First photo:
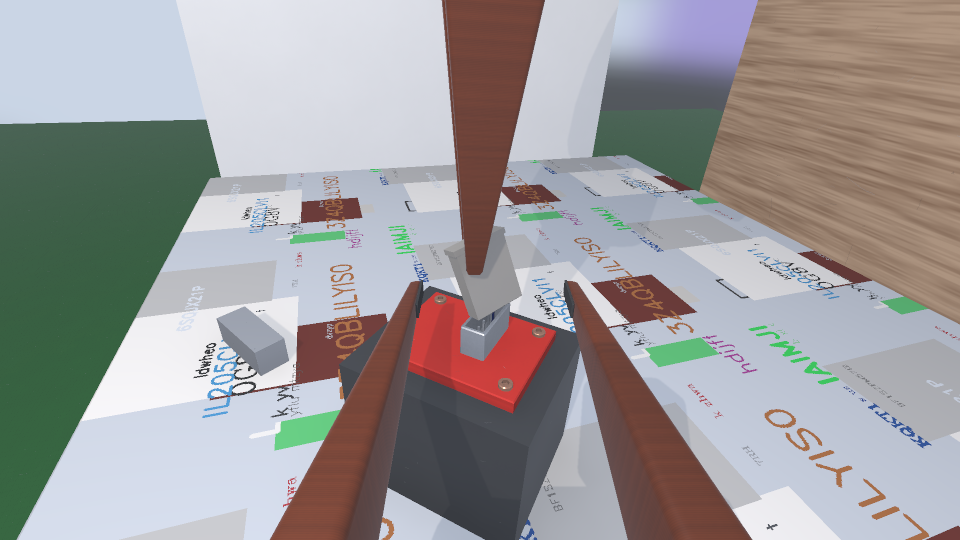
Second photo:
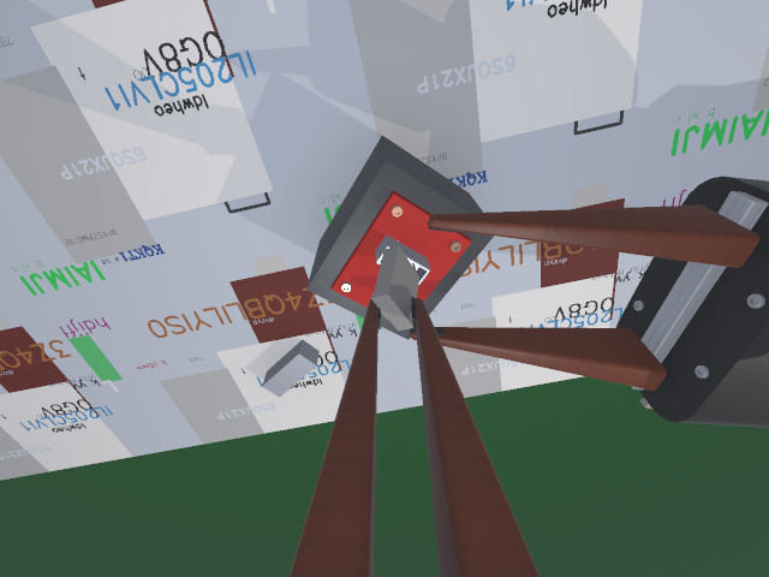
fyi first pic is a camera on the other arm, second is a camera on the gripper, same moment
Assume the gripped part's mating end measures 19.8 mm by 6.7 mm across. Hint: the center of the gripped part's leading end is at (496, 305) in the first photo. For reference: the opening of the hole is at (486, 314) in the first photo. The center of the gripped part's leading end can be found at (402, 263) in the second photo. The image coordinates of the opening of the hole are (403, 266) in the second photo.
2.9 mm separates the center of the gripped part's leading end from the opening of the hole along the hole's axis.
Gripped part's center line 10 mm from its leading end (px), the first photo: (488, 281)
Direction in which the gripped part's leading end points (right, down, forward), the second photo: [0.16, -0.75, 0.64]
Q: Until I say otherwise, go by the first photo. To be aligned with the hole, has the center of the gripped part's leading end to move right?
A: No
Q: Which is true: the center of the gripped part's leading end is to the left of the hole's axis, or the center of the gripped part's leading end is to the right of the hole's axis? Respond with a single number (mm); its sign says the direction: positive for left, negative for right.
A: -3
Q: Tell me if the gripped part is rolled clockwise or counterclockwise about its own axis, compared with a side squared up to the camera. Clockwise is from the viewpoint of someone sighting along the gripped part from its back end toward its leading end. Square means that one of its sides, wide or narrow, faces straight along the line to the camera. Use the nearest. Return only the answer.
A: Counterclockwise
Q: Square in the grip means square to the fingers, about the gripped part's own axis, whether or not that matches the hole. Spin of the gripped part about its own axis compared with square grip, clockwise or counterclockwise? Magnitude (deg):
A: 29 deg counterclockwise
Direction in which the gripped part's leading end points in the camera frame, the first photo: [0.29, 0.89, 0.35]
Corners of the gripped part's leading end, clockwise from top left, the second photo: (384, 249), (398, 244), (419, 276), (405, 279)
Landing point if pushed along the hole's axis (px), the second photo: (401, 259)
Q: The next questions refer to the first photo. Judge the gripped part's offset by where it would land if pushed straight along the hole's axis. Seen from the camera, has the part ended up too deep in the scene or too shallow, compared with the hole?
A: Too deep
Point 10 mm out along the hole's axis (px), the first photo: (488, 291)
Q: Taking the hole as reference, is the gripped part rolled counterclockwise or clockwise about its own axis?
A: Clockwise
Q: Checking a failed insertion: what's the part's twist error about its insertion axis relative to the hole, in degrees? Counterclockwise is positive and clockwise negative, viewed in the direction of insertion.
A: -29°
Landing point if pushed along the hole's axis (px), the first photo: (495, 312)
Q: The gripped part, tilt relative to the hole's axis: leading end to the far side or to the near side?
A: Near side
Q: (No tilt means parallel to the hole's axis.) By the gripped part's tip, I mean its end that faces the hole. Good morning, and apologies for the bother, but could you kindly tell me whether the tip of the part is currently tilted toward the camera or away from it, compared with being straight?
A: Toward
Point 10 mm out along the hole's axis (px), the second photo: (405, 278)
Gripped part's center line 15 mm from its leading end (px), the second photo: (397, 289)
